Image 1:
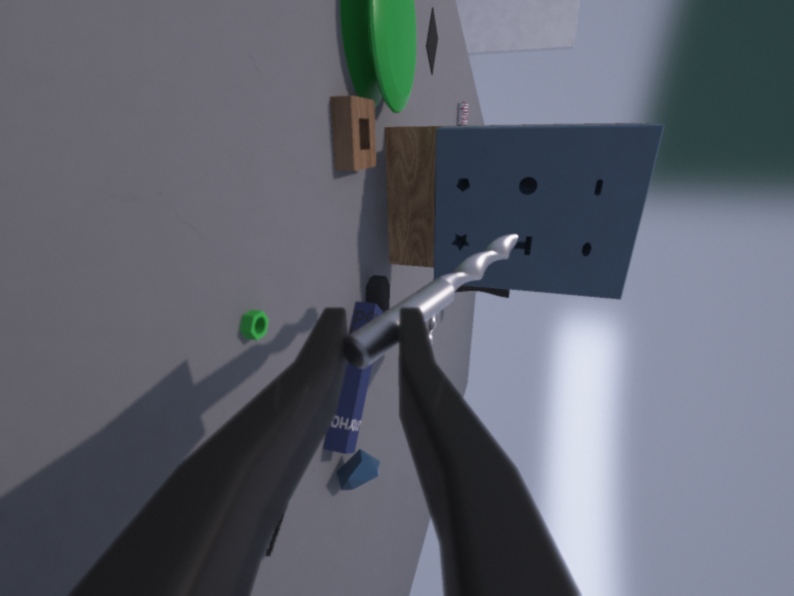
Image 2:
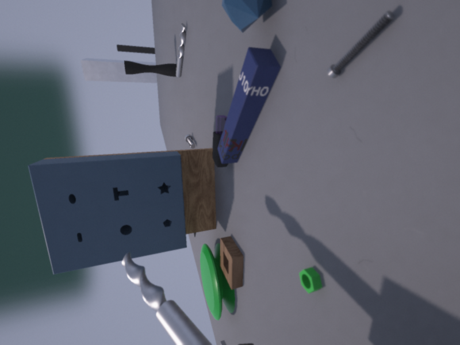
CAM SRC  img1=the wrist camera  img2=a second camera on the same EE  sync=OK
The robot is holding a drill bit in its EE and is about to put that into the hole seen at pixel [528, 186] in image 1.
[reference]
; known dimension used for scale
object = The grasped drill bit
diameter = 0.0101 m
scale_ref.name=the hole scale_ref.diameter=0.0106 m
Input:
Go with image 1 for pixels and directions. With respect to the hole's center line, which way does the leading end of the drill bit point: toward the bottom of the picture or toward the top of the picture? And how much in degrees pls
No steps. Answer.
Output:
3° up

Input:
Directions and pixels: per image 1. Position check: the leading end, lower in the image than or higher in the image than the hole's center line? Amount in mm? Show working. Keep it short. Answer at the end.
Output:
Leading end at (510, 243), hole at (528, 186)
Gap along the axis ≈ 72.2 mm
Pushed straight in, it lands at (513, 207)
Its miss has a component of 22.6 px toward the bottom of the picture
Scale that way ≈ 1.68 px/mm
Offset = 22.6 / 1.68 = 13.5 mm
So: 13.5 mm lower

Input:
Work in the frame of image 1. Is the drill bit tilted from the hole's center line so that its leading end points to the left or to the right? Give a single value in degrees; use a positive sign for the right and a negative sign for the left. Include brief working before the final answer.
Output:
Leading end at (510, 243)
50 mm back along its center line: (454, 282)
If it were straight, that would be at (506, 286)
The difference has a component of 52.4 px to the left
At about 2.83 px/mm, that's 52.4 / 2.83 = 18.5 mm
Its back end leans asin(18.5 / 50) = 22° that way, so its leading end points to the right
So: 22
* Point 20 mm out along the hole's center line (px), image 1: (528, 192)
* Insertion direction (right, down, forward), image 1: [0.28, -0.42, 0.86]
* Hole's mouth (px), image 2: (126, 230)
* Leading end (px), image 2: (126, 259)
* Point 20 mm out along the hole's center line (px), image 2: (124, 240)
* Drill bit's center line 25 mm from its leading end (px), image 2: (140, 277)
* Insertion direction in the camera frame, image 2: [-0.34, -0.22, 0.91]
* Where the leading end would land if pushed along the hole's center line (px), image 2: (132, 216)
